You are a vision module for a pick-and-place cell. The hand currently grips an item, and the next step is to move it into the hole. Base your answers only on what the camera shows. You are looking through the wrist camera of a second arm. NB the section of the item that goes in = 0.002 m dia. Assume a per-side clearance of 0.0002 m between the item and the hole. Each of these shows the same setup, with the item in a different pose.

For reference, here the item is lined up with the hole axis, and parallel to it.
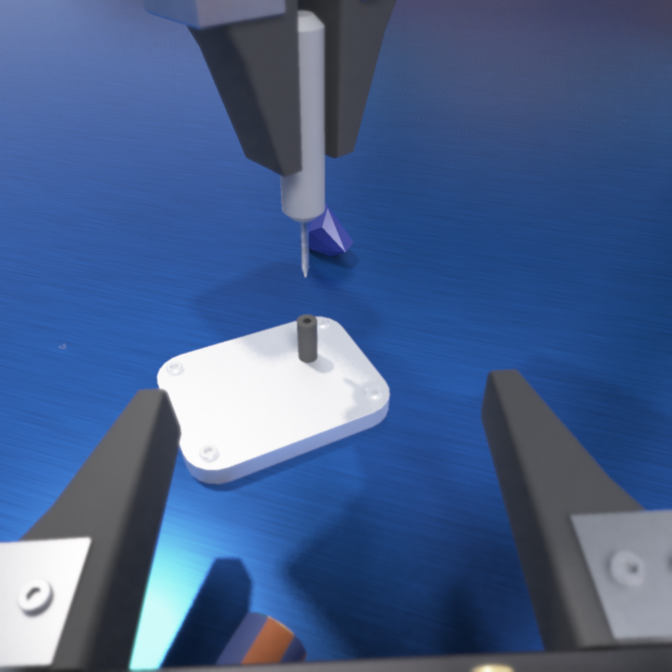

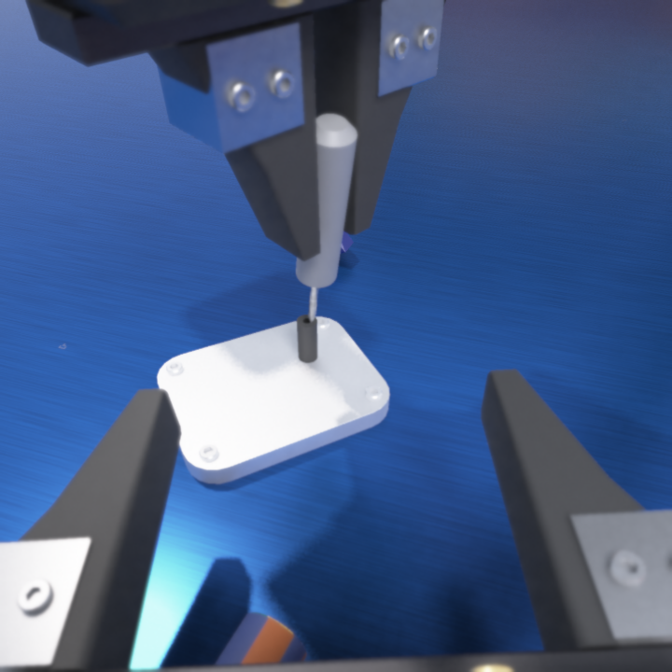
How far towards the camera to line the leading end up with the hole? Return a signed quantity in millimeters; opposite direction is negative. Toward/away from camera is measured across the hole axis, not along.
-1.2
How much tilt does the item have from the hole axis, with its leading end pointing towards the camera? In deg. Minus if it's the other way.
-11.5
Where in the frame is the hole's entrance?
(306, 320)

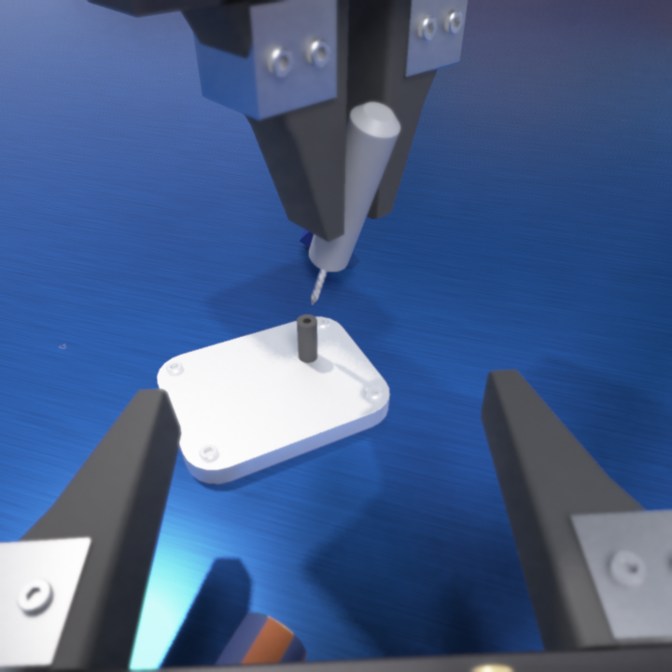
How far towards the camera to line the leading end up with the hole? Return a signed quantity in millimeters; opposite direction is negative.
2.5
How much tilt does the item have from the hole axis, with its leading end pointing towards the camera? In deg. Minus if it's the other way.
-14.6
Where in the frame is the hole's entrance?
(306, 320)

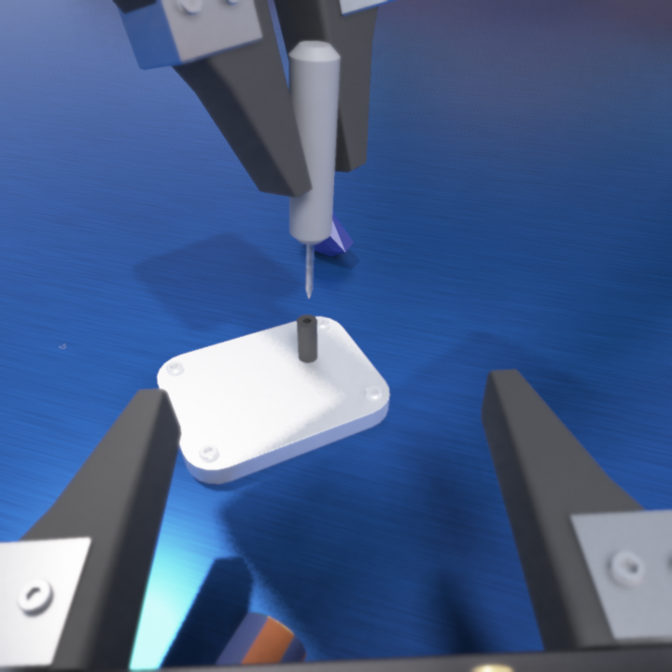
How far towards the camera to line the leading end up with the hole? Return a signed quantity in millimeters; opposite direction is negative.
-2.5
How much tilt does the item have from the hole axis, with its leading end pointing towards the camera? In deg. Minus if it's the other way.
1.9
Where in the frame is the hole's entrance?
(306, 320)

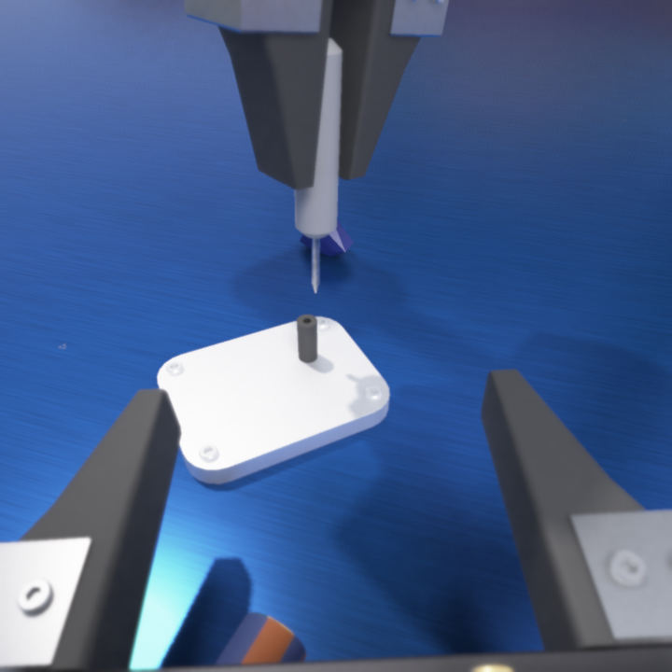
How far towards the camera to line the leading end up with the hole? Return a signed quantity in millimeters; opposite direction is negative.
-0.3
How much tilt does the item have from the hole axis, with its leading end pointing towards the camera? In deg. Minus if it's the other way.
3.5
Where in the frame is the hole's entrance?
(306, 320)

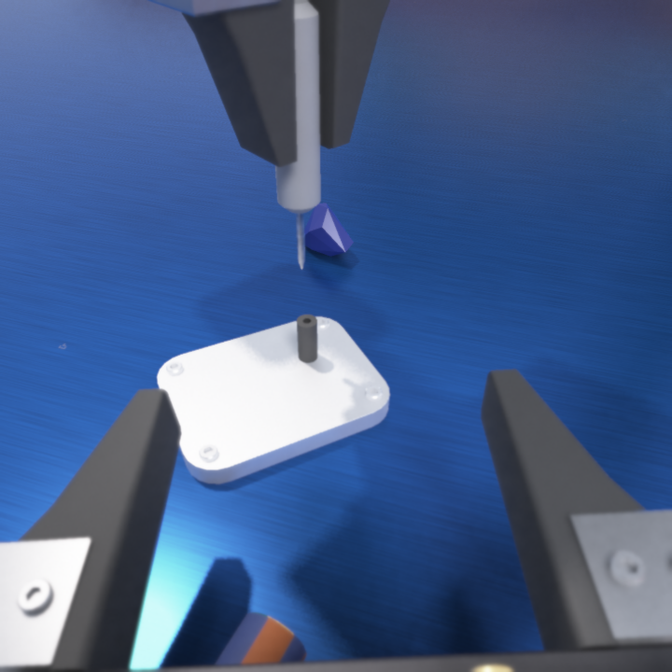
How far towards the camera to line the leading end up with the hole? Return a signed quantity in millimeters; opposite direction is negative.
0.6
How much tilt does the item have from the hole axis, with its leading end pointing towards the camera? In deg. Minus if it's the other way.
0.2
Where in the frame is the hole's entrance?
(306, 320)

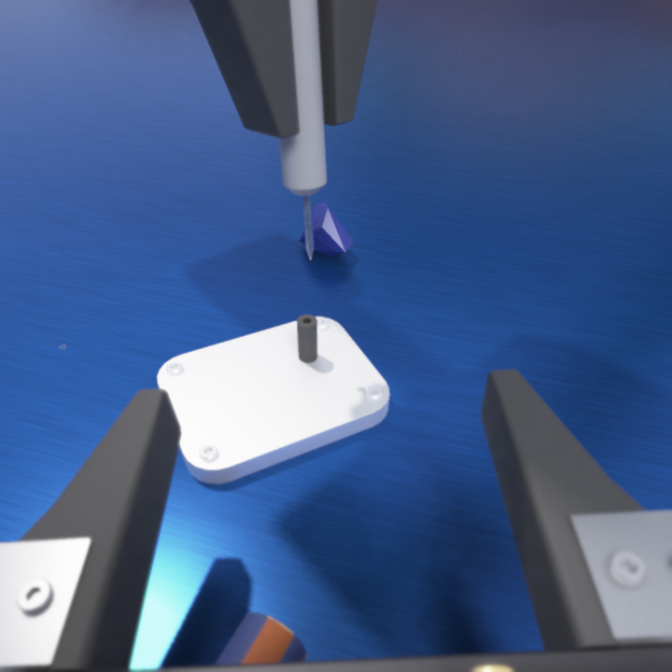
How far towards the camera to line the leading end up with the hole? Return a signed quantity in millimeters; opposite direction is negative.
-1.6
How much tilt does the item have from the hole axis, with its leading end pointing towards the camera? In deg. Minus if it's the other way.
7.8
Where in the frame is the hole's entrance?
(306, 320)
